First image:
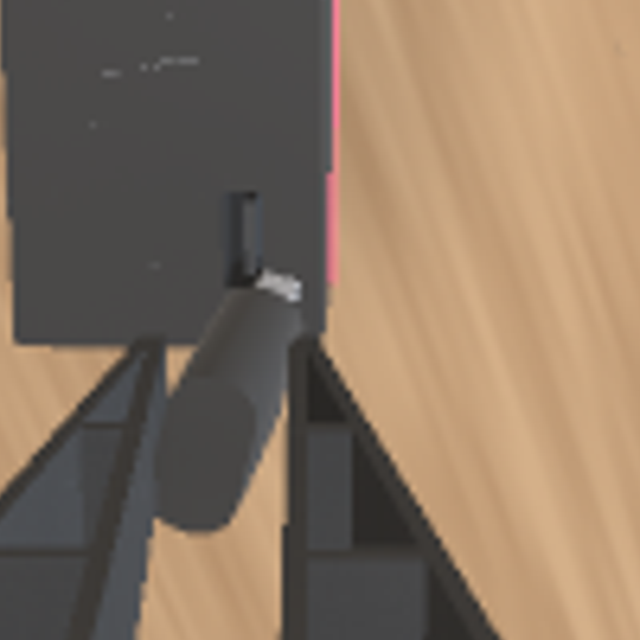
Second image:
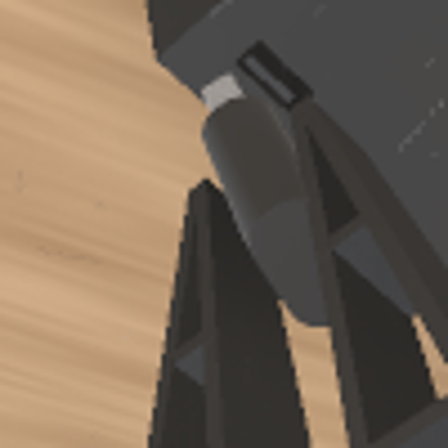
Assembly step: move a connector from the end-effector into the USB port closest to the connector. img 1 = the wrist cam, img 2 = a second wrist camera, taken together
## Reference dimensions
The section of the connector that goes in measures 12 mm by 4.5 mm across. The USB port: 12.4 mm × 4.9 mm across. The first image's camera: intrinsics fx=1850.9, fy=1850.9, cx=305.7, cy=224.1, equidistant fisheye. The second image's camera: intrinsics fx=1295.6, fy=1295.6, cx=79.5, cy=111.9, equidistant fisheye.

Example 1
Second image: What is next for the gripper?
Swing the connector's back end 5.4° left and 3.3° away from the camera, pivoting on its tip. Roll it 13.8° counterclockwise, as seen from its back end. Move the connector 7 mm right and 3 mm away from the camera. Then push it straight in.
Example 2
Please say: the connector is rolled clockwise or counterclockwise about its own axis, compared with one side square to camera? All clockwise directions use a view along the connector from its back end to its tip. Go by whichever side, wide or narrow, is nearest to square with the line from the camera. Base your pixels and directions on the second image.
counterclockwise
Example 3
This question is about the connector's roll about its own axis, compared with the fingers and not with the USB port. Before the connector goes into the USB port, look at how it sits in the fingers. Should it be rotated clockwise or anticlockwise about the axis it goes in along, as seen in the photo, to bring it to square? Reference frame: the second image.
It should be rotated anticlockwise.
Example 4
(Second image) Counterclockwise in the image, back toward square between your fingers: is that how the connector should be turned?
Yes
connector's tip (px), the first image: [270, 322]
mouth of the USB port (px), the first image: [242, 241]
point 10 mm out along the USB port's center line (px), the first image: [235, 266]
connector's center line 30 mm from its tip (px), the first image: [218, 424]
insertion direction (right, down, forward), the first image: [0.05, -0.29, 0.96]
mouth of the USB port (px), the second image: [275, 78]
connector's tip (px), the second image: [236, 115]
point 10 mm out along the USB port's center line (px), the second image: [287, 112]
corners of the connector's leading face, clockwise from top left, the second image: [199, 89], [229, 71], [271, 139], [243, 157]
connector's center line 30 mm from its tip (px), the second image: [291, 226]
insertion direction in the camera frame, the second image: [-0.03, -0.49, 0.87]
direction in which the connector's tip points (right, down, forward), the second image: [-0.10, -0.42, 0.90]
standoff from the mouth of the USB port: 12 mm
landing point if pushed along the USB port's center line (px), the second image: [224, 71]
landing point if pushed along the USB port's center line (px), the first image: [277, 288]
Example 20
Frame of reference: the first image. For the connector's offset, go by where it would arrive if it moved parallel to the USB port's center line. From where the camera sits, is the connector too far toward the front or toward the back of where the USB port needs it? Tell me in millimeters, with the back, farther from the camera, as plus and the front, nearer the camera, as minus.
+5 mm
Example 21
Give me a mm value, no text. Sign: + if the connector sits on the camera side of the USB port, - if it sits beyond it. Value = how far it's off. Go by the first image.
-5
